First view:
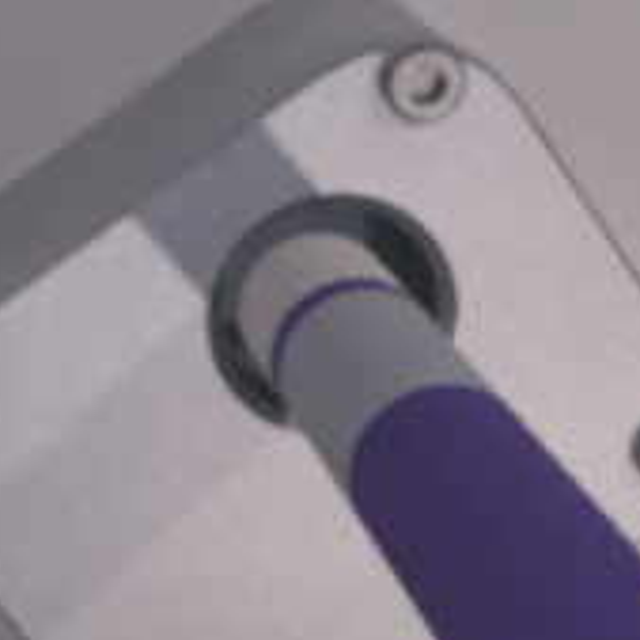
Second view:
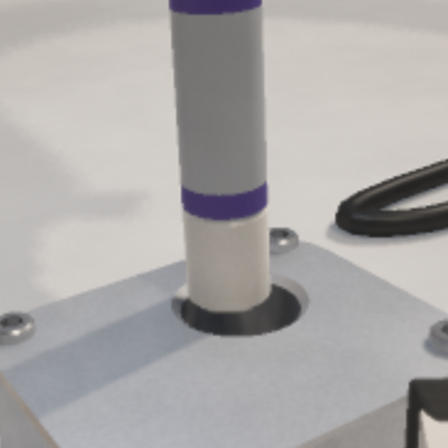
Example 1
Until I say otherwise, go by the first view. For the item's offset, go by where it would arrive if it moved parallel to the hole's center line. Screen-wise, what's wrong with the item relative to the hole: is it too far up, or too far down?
It's too far up on the screen.

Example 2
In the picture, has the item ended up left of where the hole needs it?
Yes

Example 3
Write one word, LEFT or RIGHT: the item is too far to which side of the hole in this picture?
LEFT

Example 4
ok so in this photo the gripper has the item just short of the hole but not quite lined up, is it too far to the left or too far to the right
too far to the left
